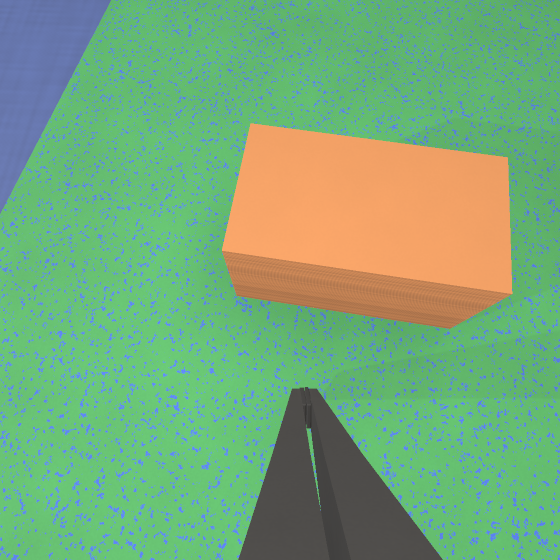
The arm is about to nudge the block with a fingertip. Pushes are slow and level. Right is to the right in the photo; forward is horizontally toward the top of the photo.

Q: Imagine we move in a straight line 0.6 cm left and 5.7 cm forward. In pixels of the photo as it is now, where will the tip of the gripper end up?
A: (288, 264)

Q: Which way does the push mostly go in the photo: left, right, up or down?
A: up

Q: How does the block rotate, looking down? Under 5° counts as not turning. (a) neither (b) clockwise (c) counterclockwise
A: b
